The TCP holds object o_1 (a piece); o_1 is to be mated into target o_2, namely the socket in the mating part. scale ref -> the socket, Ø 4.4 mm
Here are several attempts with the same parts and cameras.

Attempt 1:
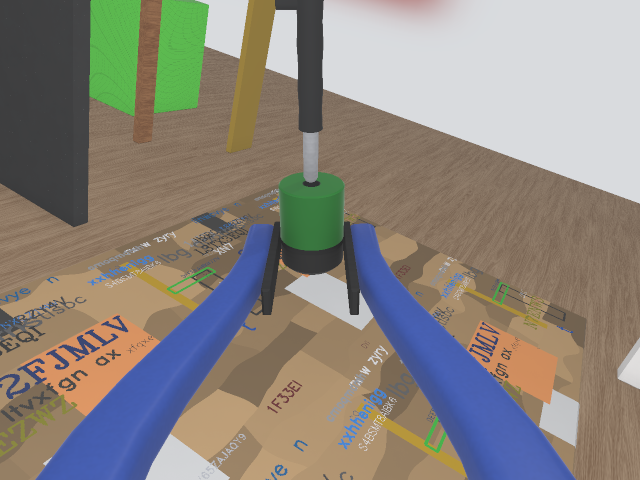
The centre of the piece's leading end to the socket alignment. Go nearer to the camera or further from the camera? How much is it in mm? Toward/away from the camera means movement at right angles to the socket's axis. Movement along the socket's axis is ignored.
nearer, 1.7 mm

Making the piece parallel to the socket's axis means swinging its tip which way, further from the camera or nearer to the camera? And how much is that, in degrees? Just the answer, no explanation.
nearer, 5 deg

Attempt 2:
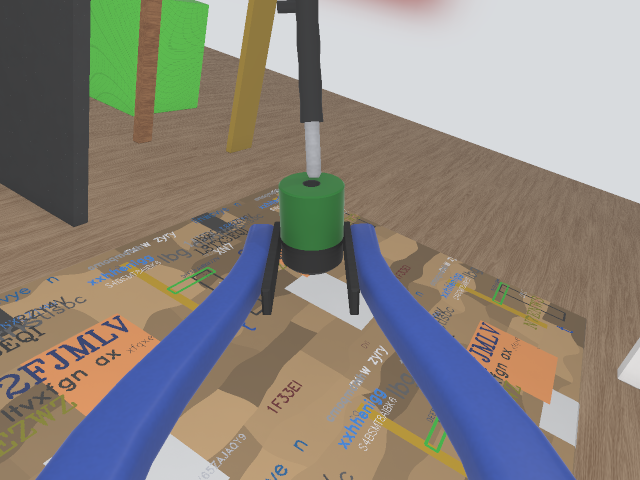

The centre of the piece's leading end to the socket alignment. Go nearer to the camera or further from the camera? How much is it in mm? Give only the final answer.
nearer, 2.7 mm

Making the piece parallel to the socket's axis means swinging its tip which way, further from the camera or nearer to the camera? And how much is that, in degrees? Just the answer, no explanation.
further, 19 deg

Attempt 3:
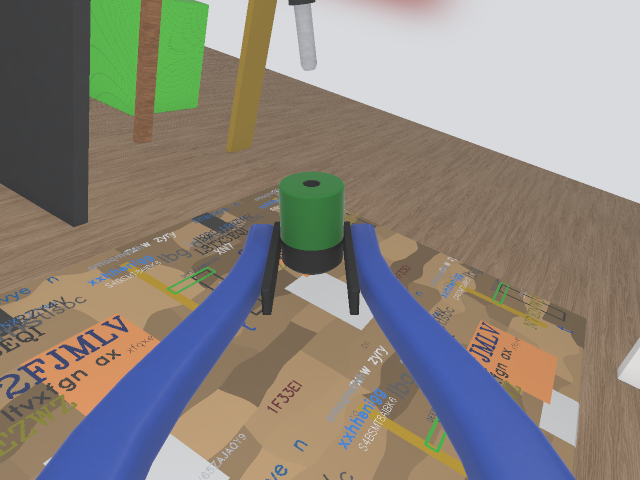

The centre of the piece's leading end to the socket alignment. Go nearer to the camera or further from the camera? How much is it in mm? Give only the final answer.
nearer, 2.7 mm

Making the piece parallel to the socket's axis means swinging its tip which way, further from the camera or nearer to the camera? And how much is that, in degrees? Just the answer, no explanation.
nearer, 1 deg

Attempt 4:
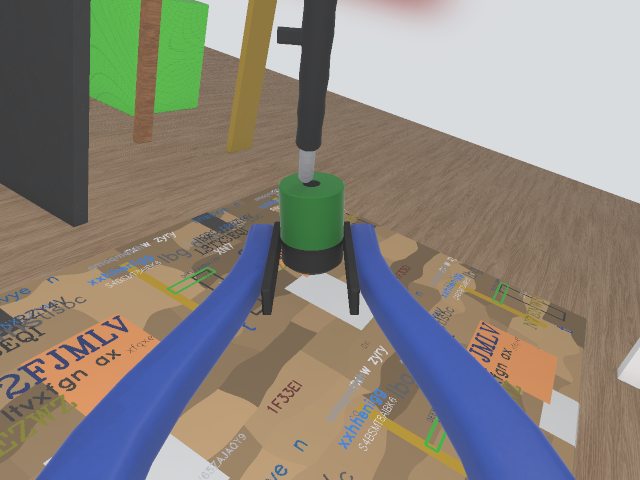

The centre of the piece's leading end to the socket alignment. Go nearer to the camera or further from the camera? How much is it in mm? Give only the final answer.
further, 0.1 mm

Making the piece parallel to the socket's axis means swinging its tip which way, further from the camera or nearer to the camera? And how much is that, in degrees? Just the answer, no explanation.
nearer, 30 deg

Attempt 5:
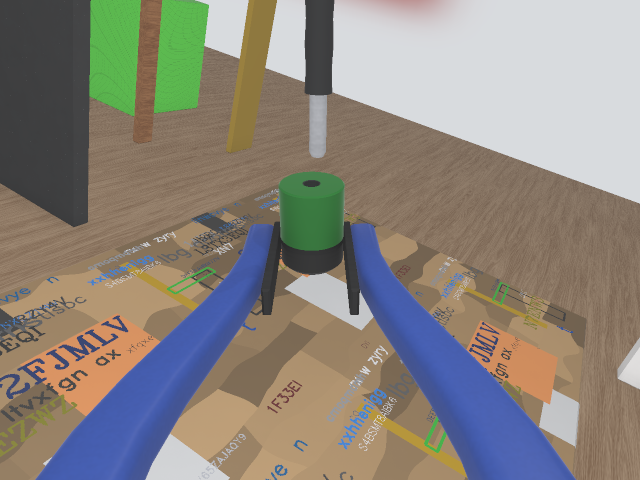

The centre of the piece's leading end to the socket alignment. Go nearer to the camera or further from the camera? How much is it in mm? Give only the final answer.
further, 10.6 mm

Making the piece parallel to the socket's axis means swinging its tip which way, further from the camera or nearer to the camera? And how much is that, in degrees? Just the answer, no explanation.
further, 2 deg

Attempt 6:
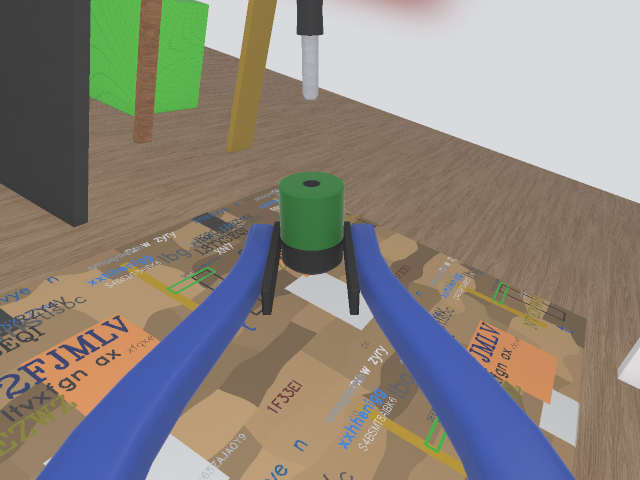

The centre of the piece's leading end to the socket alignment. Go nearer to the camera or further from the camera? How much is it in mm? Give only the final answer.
0.0 mm

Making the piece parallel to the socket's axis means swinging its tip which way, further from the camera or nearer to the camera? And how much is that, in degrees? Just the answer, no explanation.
0 deg

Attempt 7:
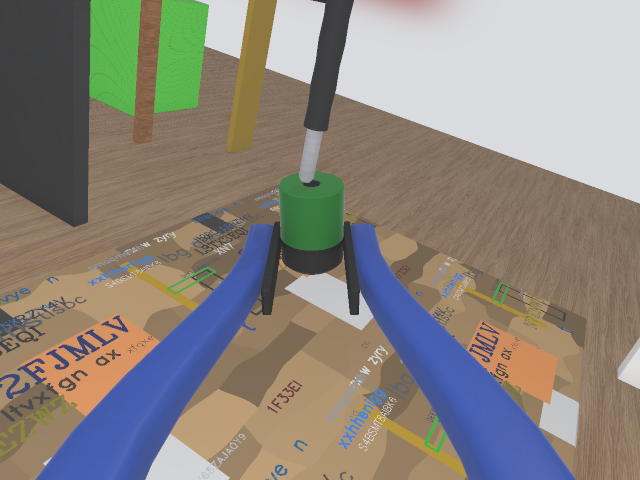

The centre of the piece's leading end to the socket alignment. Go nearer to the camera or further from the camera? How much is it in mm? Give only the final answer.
further, 2.0 mm

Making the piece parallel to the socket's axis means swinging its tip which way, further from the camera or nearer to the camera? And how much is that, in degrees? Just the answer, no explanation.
nearer, 2 deg

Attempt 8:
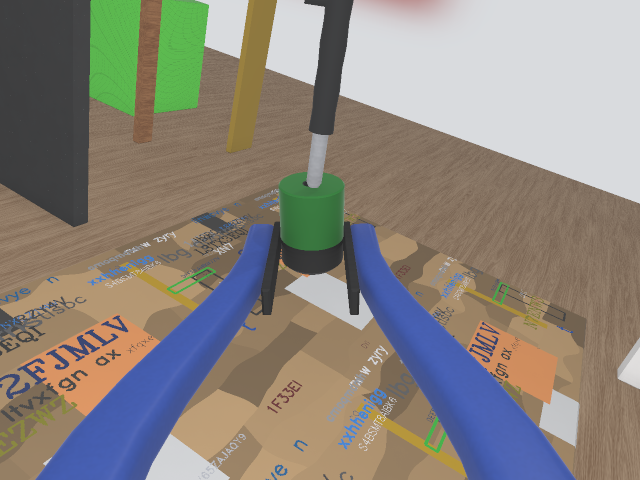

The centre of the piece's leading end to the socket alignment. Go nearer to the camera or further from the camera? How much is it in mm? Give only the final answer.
further, 3.6 mm

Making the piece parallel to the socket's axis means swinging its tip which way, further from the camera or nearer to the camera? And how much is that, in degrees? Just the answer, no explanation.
further, 1 deg
